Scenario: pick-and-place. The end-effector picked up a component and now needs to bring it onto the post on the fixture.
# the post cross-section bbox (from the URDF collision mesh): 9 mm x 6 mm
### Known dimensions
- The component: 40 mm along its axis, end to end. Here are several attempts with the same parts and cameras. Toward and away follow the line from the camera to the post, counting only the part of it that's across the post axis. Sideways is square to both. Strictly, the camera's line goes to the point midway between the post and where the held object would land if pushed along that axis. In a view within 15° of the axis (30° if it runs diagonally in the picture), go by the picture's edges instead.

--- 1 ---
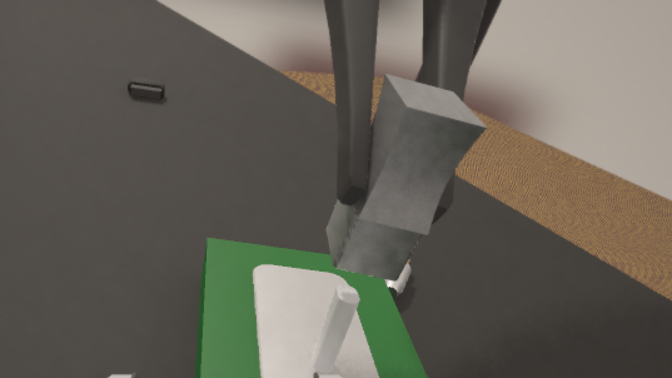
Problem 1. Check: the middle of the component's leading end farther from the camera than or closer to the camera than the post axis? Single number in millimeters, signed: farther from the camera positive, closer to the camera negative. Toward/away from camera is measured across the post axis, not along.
2.1

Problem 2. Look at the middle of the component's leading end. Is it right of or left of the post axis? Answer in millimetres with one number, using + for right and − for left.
-0.8

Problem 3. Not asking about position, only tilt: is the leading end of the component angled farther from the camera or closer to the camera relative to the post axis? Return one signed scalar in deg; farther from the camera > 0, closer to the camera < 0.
0.6

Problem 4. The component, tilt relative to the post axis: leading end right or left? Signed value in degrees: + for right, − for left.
-4.0

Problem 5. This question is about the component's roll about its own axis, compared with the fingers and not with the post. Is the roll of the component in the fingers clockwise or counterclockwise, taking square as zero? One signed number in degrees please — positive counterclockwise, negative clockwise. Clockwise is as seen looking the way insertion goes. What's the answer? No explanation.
0.0

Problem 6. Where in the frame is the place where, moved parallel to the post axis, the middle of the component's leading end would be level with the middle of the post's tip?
(346, 289)

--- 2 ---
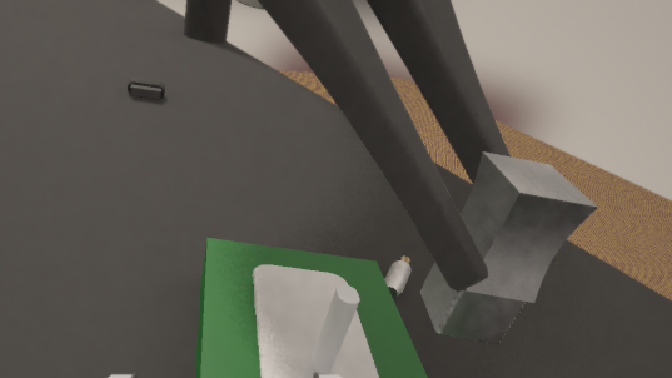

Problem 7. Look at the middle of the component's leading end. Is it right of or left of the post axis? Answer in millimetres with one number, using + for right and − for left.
28.6

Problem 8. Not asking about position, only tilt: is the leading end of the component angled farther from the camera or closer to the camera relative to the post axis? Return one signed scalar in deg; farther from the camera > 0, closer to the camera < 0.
0.0

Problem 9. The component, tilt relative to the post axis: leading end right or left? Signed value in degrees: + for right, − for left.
0.0

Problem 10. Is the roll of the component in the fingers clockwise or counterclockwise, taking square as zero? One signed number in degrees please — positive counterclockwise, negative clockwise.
-31.9

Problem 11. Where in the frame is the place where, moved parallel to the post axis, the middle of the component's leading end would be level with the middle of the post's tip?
(456, 317)

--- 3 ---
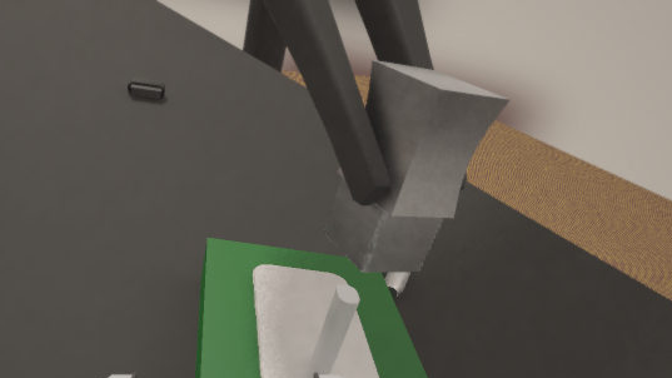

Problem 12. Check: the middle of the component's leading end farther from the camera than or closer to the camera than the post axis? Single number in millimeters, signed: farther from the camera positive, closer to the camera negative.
-3.6

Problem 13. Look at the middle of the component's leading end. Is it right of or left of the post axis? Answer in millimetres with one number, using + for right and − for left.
1.4

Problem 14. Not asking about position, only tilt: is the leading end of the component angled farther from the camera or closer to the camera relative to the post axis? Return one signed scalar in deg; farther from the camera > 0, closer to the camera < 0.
-3.0

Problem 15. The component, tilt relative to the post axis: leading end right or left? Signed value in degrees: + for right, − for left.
-0.1

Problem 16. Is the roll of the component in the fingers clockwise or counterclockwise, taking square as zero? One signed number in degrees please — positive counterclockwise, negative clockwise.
0.1

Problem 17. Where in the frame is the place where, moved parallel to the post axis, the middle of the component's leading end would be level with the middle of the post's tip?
(350, 302)

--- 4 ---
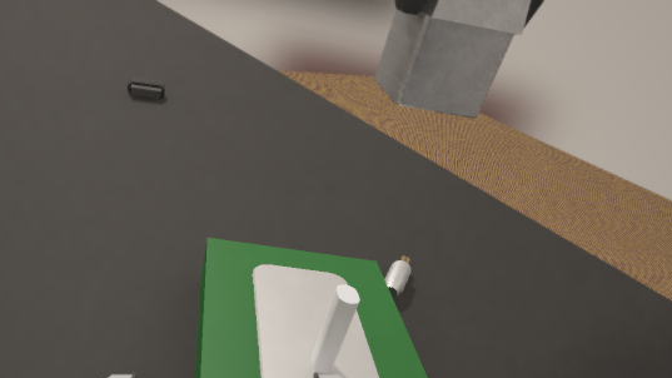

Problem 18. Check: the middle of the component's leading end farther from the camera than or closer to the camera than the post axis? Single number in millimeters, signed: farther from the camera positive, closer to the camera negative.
0.0

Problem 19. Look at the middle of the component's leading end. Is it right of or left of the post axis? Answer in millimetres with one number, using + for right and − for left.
0.0

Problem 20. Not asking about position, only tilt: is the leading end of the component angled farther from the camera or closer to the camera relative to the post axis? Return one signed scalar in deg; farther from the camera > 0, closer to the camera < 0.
0.0

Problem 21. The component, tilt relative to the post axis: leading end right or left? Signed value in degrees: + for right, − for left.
0.0

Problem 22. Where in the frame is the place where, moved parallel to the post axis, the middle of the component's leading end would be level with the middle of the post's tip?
(348, 293)

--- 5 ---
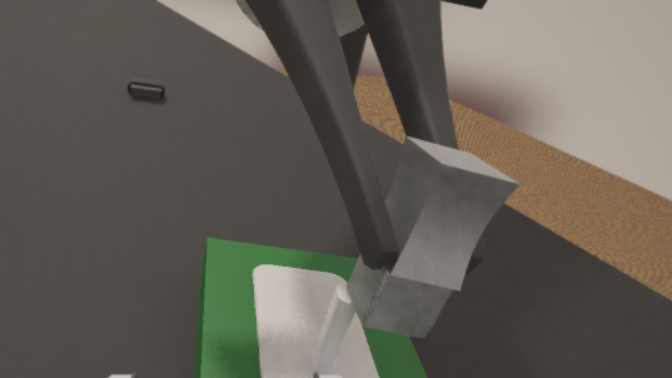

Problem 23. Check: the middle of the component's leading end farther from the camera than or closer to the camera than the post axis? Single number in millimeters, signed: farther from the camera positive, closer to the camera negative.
-6.5

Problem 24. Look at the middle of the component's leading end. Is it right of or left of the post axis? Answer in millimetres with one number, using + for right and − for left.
10.4

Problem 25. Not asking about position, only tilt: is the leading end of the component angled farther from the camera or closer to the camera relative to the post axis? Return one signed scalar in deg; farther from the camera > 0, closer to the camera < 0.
-7.3

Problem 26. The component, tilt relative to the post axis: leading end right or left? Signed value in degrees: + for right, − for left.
-1.8

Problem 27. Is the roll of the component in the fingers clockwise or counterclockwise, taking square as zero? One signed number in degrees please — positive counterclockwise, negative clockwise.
-11.0

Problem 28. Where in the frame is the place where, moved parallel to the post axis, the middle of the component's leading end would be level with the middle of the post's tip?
(380, 319)

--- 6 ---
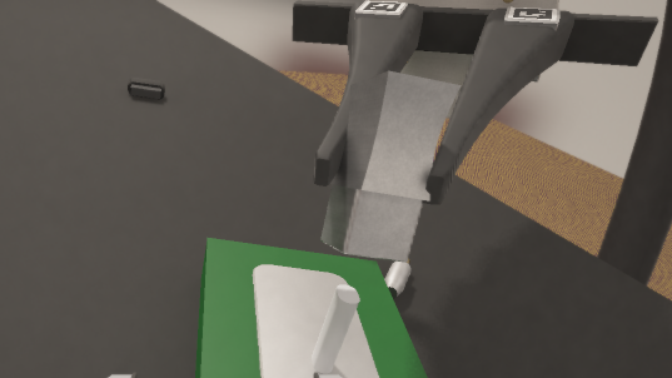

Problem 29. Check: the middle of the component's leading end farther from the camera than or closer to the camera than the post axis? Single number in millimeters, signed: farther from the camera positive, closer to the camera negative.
1.7

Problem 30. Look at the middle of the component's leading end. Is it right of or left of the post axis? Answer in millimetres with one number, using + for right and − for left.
-0.7

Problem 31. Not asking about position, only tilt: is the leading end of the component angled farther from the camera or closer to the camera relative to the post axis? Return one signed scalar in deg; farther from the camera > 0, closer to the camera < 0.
-19.3

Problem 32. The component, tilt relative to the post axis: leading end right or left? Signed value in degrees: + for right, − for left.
7.0

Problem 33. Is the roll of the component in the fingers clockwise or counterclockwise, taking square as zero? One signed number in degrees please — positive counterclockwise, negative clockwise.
29.9

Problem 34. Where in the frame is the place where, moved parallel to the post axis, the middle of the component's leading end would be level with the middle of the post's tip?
(346, 290)

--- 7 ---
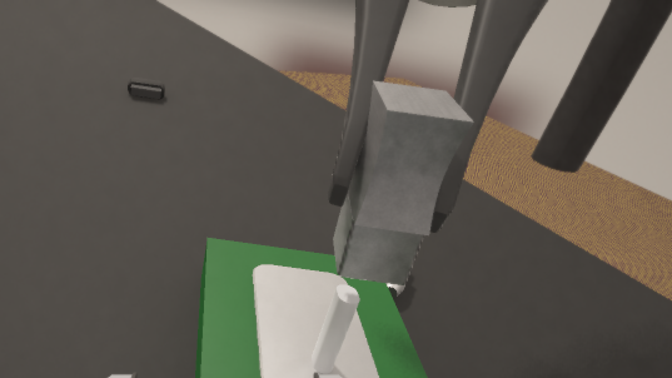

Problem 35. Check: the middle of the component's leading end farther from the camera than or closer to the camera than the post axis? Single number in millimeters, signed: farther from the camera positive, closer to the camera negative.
0.7

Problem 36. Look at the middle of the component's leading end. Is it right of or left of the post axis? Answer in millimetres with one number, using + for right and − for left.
1.6

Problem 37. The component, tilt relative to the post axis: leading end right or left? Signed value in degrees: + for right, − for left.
3.0

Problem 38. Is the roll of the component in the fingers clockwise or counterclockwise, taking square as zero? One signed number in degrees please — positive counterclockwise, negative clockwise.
11.3

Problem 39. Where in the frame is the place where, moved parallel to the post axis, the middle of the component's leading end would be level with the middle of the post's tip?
(354, 294)
